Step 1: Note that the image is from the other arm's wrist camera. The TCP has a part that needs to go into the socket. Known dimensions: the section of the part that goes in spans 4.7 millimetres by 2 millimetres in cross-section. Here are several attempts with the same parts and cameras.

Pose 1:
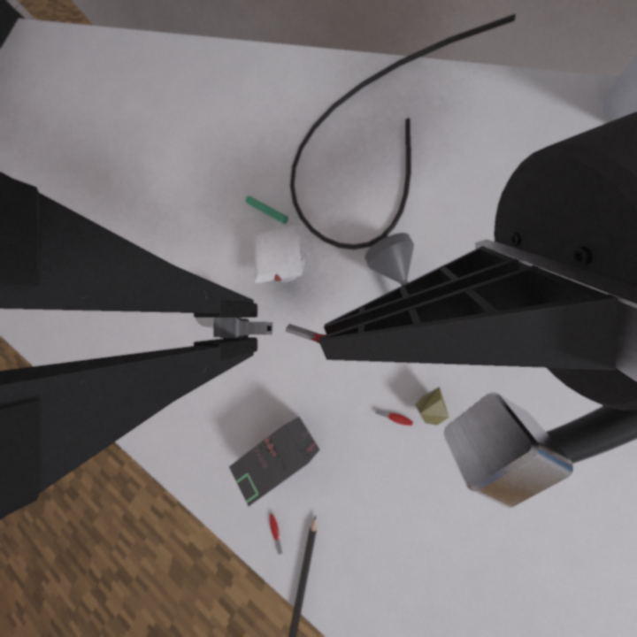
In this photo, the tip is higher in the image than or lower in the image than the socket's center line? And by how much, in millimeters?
Higher, 1 mm

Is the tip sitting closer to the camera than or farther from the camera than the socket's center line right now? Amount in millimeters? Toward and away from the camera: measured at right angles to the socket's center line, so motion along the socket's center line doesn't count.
Farther, 3 mm
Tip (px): (287, 327)
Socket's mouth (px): (269, 328)
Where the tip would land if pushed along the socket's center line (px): (271, 327)

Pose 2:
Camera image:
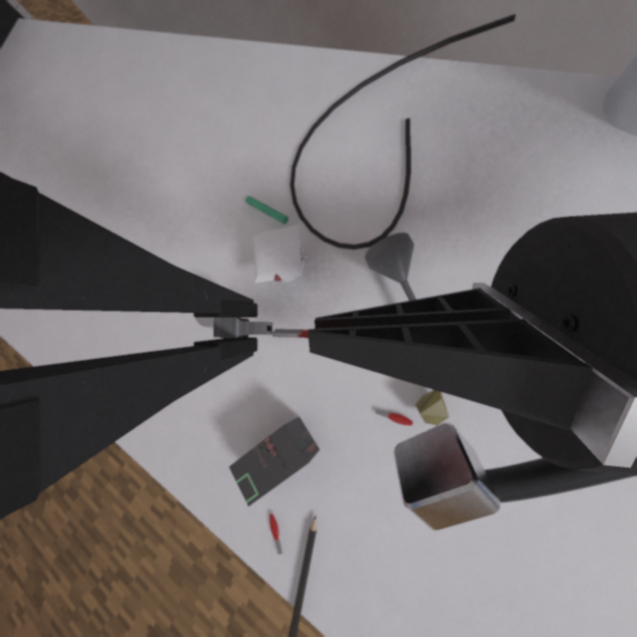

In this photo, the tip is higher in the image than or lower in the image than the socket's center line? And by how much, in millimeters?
Lower, 2 mm

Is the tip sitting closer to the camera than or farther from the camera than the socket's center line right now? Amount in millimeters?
Farther, 4 mm
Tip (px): (274, 332)
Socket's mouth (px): (269, 328)
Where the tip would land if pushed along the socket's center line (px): (272, 332)

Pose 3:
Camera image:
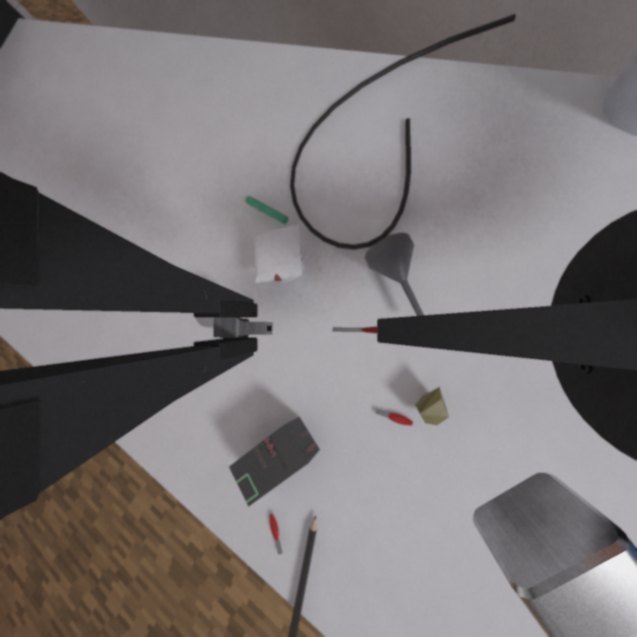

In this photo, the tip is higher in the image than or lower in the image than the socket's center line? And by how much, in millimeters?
0 mm

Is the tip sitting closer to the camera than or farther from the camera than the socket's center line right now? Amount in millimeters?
0 mm
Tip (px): (333, 329)
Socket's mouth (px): (269, 328)
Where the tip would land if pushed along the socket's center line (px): (269, 328)

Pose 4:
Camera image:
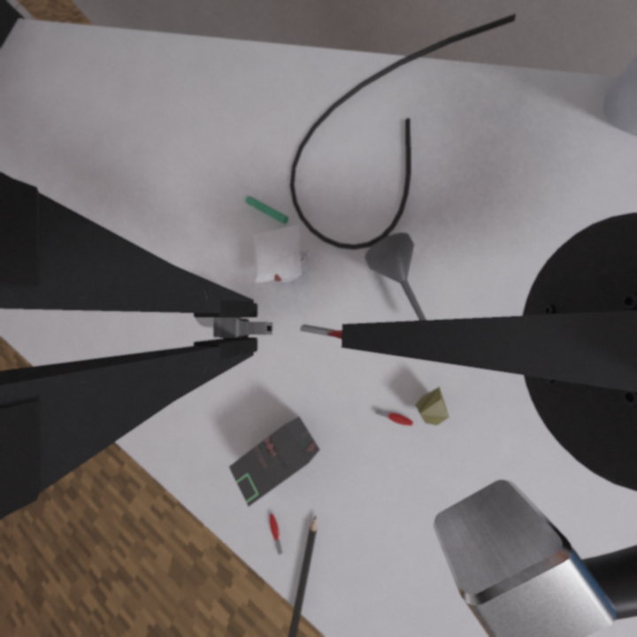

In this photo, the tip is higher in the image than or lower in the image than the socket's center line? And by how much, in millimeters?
Higher, 1 mm

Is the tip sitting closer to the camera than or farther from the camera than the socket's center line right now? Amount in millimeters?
Closer, 2 mm
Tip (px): (301, 327)
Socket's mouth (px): (269, 328)
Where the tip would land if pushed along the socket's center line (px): (267, 326)

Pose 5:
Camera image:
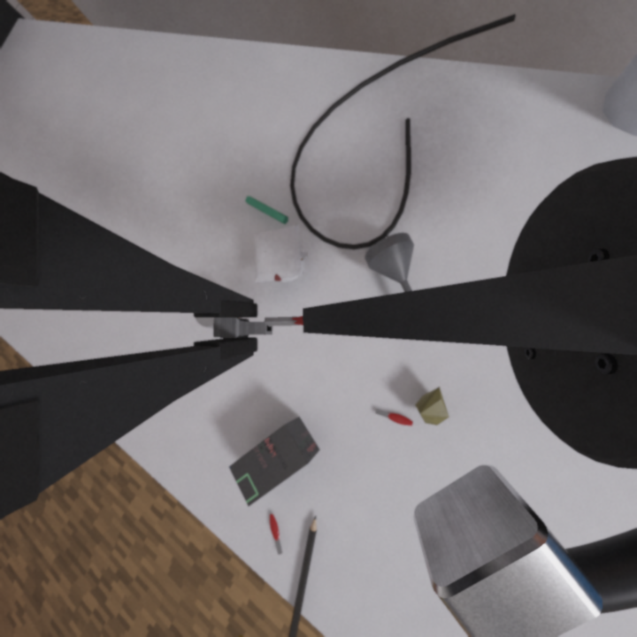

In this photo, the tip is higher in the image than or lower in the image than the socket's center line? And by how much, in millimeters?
Higher, 3 mm

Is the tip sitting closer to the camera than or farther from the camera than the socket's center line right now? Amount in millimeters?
Closer, 7 mm
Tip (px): (266, 321)
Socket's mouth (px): (269, 328)
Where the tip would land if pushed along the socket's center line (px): (262, 321)
